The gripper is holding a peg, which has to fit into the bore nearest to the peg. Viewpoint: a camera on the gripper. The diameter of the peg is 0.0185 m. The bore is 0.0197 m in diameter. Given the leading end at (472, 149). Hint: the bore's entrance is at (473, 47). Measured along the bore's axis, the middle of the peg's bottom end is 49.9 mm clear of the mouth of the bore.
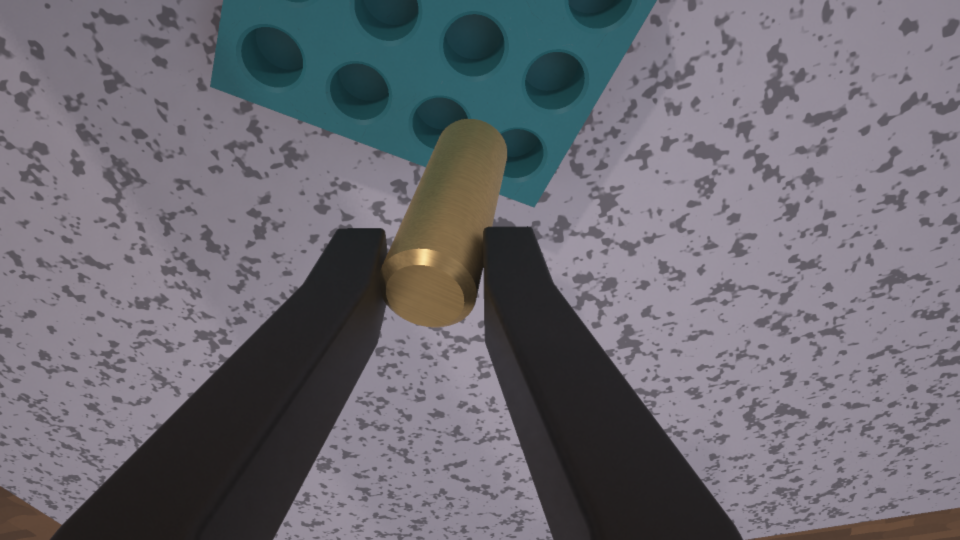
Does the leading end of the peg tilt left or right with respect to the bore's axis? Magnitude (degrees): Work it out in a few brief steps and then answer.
Leading end at (472, 149)
50 mm back along its center line: (436, 261)
If it were straight, that would be at (472, 270)
The difference has a component of 35.8 px left
At about 5.1 px/mm, that's 35.8 / 5.1 = 7.0 mm
Its tail end leans asin(7.0 / 50) = 8° that way, so its leading end points right
=> right, 8 degrees
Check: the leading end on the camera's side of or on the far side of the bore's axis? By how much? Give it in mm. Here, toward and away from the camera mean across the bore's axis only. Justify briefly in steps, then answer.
Leading end at (472, 149), bore at (473, 47)
Gap along the axis ≈ 49.9 mm
Pushed straight in, it lands at (473, 76)
Its miss has a component of 29.1 px away from the camera
Scale that way ≈ 3.08 px/mm
Offset = 29.1 / 3.08 = 9.4 mm
=> far side, 9.4 mm
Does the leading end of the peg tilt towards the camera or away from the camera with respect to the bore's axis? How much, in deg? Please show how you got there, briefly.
If it were straight, the peg would be seen about 28° from end-on
It's seen about 27° from end-on
Its tail end leans 28 - 27 = 1° towards the camera, so its leading end points away from the camera
=> away, 1 degree
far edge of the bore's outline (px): (473, 78)
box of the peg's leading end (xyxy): [445, 123, 500, 173]
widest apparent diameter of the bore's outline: 63 px
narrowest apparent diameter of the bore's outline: 62 px
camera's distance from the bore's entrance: 20.0 cm
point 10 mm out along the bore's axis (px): (473, 58)
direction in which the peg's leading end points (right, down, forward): [0.15, -0.60, 0.79]
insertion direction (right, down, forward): [0.01, -0.63, 0.78]
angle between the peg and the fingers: 9 degrees
